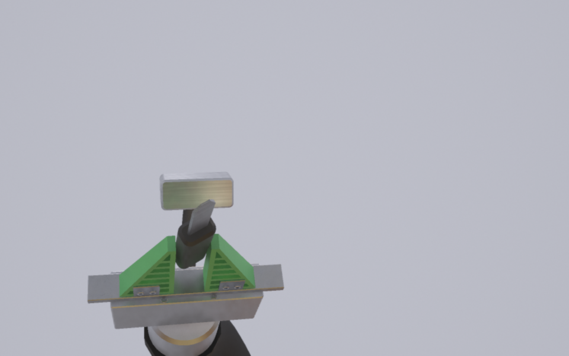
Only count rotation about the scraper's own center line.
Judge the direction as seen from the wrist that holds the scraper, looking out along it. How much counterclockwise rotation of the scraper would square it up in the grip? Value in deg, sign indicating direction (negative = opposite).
27

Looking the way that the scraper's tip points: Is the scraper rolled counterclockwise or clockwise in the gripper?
clockwise

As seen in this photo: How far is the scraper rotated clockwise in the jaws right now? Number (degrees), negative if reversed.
-27
